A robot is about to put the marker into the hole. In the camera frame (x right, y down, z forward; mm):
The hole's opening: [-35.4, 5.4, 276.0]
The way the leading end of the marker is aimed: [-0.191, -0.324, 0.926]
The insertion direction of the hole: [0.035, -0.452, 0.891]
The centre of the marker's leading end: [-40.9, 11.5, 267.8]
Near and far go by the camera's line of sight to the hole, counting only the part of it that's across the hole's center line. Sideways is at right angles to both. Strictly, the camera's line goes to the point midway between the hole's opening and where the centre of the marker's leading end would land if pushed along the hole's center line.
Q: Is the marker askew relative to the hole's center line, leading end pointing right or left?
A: left

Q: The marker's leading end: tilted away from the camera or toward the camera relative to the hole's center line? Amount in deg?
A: 12 degrees away

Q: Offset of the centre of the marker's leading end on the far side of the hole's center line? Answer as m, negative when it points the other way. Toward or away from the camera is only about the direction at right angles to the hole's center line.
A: 0.003

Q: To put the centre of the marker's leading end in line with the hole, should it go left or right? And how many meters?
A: 0.004 m right
